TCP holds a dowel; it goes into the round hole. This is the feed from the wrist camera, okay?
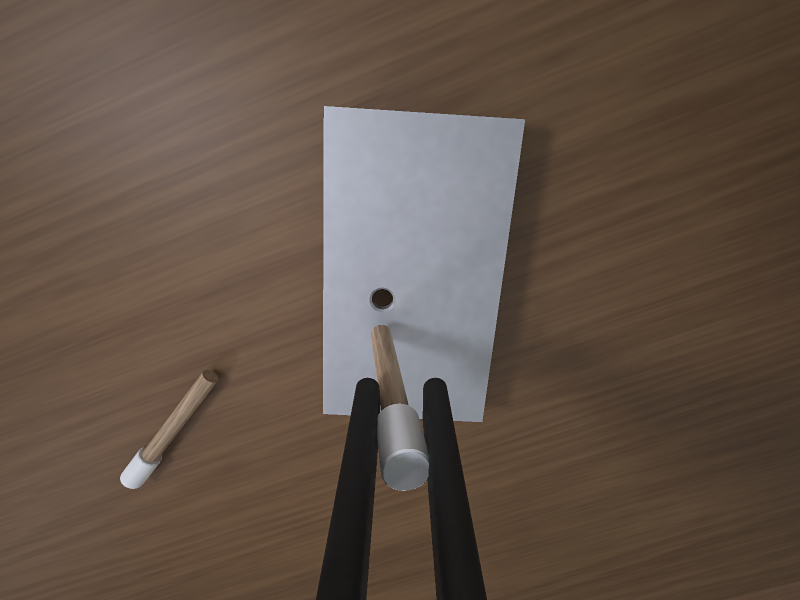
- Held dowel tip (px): [381, 334]
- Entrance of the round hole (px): [382, 300]
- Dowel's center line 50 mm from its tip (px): [394, 406]
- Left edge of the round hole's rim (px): [371, 298]
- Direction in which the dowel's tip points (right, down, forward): [-0.12, -0.33, 0.94]
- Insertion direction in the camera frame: [0.00, -0.33, 0.95]
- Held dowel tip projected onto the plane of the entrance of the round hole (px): [381, 326]
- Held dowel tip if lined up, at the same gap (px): [381, 306]
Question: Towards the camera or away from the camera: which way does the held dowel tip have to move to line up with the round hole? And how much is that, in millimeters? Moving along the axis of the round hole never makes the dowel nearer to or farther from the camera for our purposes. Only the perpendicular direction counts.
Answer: Towards, 11.2 mm
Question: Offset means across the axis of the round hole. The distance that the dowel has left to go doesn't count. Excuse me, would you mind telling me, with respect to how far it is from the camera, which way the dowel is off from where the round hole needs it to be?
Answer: Too far from the camera
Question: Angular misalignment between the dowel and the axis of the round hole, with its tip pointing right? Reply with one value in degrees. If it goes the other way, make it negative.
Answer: -6.8
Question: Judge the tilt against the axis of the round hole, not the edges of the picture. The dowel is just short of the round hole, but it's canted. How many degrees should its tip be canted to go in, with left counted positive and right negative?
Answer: -6.8°
